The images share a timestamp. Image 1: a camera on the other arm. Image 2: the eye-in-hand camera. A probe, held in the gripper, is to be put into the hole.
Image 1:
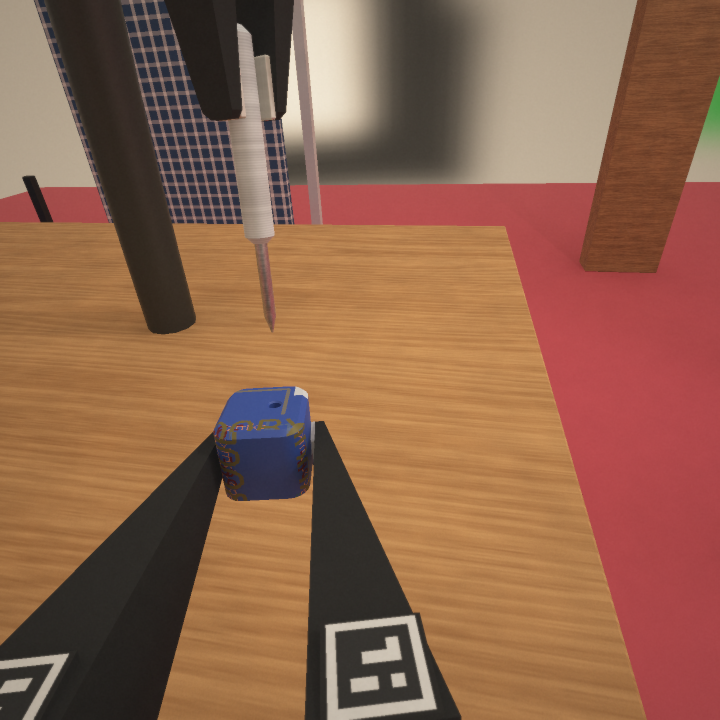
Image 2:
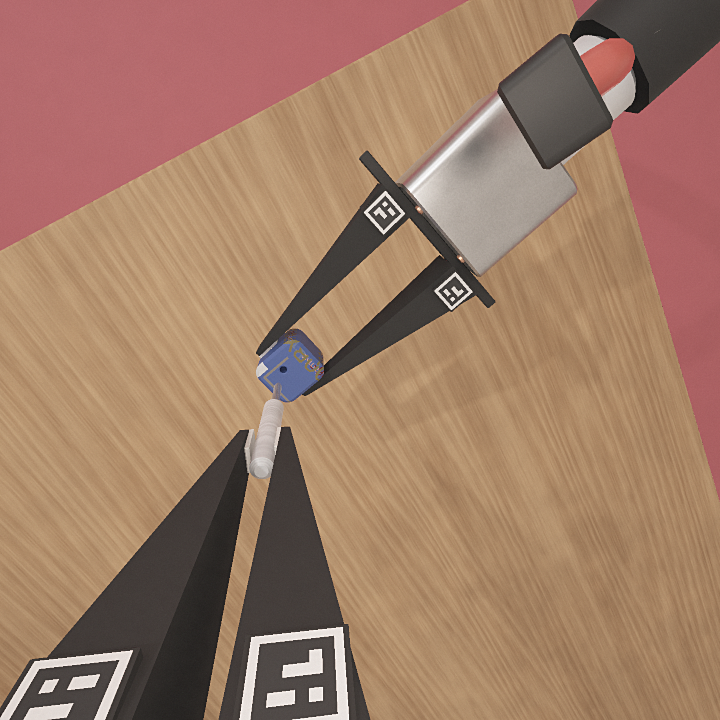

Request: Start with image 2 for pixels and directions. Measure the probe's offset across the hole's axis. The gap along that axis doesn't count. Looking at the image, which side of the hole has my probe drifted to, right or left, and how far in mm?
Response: Left, 1.1 mm

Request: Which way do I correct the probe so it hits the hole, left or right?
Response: right

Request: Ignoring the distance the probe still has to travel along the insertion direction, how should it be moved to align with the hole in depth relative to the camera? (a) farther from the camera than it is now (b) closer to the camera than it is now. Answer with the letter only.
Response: a

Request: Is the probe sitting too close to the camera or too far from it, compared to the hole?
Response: Too close
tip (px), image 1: [272, 332]
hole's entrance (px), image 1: [274, 404]
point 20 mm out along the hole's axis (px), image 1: [267, 353]
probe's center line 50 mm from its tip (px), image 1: [250, 167]
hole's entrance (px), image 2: [283, 370]
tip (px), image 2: [278, 382]
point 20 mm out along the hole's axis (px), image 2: [281, 382]
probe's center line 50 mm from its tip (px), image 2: [270, 427]
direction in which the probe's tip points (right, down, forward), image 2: [-0.10, -0.32, 0.94]
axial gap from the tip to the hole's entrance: 28.2 mm
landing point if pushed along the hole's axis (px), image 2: [282, 364]
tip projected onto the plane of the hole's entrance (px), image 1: [282, 406]
